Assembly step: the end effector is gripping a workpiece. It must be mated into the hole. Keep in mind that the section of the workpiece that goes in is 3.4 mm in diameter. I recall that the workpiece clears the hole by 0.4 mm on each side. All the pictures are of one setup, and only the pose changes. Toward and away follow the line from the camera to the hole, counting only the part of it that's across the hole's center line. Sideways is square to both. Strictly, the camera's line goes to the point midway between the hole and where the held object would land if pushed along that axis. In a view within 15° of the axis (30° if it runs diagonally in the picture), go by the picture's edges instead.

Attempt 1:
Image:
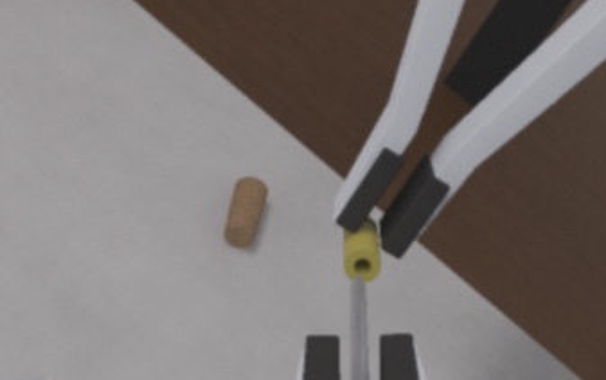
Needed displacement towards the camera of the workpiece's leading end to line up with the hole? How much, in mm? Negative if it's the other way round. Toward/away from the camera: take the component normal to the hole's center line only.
-0.1
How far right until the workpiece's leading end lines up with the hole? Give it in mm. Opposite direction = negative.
+1.1
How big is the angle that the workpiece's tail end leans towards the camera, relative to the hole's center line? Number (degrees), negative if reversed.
-5
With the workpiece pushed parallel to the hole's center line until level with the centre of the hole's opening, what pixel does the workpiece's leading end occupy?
(357, 266)
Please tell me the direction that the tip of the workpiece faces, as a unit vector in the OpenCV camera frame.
[0.01, -0.37, 0.93]

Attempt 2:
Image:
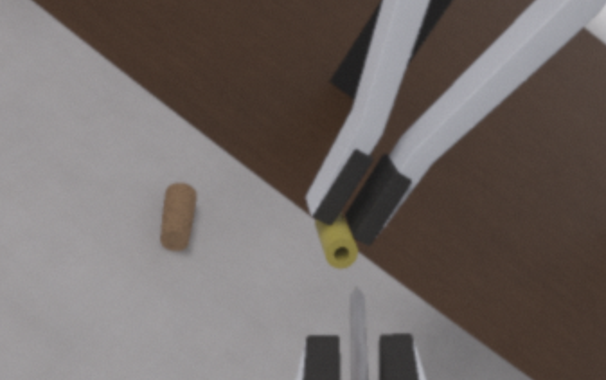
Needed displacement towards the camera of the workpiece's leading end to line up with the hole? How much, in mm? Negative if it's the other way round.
-4.4
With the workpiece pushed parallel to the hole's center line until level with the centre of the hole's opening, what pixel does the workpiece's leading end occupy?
(337, 239)
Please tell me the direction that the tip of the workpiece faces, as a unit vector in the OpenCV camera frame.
[0.00, -0.29, 0.96]

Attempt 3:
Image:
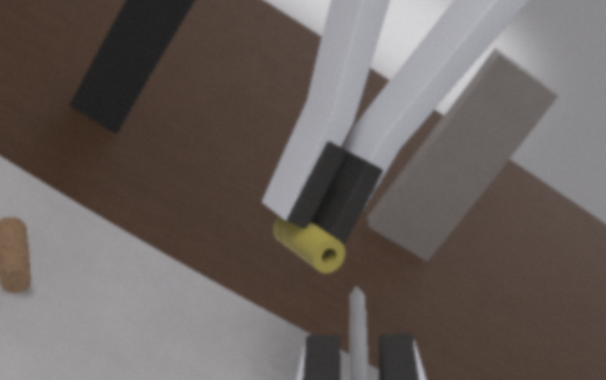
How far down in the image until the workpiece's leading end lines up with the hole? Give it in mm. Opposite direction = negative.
-2.2
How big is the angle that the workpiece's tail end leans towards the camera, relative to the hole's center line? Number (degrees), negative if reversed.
+23
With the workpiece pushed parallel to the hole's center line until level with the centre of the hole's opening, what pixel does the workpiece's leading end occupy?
(326, 265)
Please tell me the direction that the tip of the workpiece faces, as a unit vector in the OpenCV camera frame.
[0.00, -0.29, 0.96]

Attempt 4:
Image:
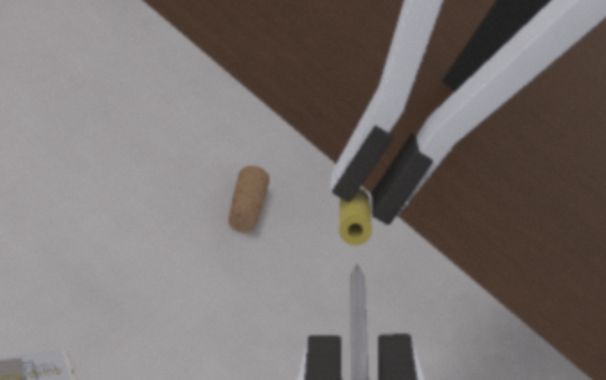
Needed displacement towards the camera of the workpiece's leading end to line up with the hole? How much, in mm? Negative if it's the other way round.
-3.7
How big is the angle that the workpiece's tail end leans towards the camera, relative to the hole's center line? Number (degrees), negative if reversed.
-9
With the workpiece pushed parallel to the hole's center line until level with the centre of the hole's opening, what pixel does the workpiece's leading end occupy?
(355, 216)
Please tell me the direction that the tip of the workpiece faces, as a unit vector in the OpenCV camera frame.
[0.00, -0.43, 0.90]

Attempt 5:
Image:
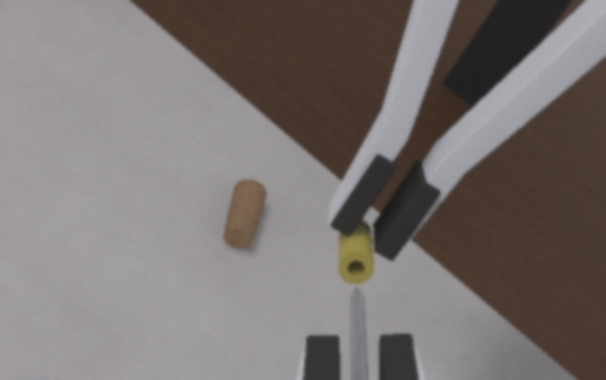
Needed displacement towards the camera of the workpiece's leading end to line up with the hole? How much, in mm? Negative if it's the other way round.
0.0
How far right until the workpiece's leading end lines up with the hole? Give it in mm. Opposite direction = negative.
0.0
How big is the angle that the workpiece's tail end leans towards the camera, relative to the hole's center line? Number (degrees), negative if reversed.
0
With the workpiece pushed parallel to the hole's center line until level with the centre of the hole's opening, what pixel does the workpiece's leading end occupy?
(356, 268)
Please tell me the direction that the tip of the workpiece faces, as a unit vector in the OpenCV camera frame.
[0.00, -0.29, 0.96]

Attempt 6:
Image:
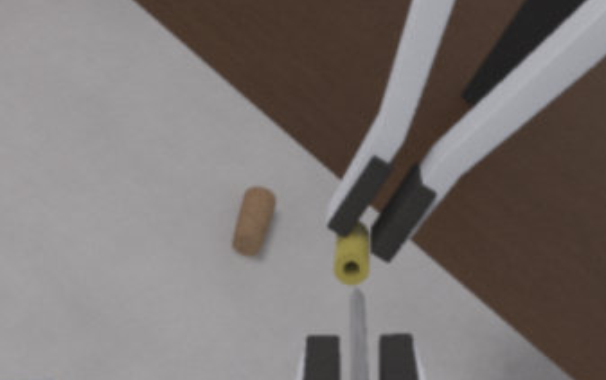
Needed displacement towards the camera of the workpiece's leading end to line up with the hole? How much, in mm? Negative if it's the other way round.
-0.4
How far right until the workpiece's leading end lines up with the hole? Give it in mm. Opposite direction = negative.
-1.4
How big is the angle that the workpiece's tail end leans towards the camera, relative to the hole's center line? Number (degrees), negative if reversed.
-1
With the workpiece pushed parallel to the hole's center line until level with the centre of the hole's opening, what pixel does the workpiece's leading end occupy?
(357, 267)
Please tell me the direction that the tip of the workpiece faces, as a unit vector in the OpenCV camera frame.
[0.00, -0.29, 0.96]

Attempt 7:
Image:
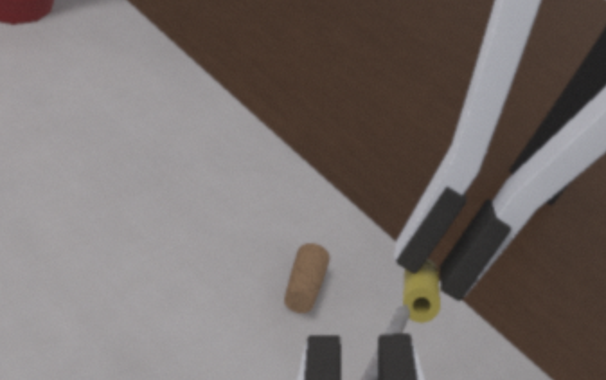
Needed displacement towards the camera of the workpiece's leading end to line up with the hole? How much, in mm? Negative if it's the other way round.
-0.1
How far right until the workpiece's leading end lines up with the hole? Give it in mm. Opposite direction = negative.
+3.4
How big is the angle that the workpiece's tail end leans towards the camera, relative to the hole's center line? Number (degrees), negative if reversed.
-1
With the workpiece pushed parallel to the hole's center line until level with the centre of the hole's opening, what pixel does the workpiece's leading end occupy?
(406, 304)
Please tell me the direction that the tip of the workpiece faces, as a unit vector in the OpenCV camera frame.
[0.25, -0.18, 0.95]

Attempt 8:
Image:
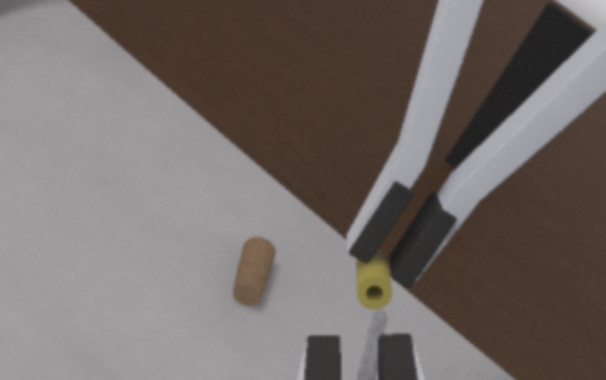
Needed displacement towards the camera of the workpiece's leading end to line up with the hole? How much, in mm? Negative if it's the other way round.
0.0
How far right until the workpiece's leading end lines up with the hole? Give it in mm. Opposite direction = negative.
-1.1
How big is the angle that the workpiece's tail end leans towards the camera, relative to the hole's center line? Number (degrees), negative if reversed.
+3
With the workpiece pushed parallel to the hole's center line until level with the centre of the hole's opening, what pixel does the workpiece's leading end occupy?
(379, 292)
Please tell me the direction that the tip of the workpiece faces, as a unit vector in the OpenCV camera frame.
[0.13, -0.15, 0.98]
